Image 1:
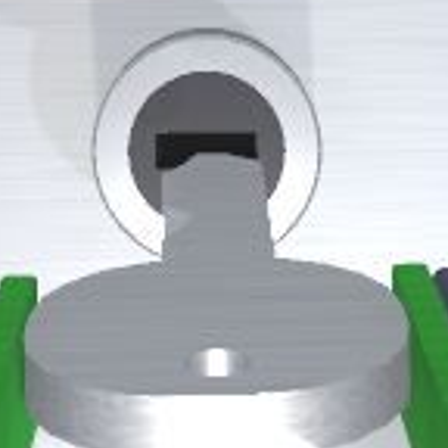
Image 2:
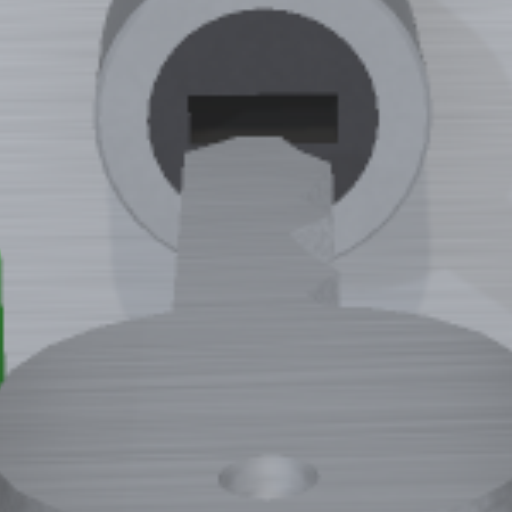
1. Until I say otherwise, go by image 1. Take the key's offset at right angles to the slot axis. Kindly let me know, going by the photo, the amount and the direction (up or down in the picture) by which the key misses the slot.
Down, 0.7 mm

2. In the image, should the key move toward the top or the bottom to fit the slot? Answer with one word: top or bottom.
top

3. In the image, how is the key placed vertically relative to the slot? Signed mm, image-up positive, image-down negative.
-0.7 mm

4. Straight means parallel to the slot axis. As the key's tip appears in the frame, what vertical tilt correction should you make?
Tip tilted down

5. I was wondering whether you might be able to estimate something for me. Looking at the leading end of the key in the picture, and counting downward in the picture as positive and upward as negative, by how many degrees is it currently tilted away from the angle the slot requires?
-7°

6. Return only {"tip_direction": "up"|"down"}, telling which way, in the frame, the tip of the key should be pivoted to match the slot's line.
{"tip_direction": "down"}
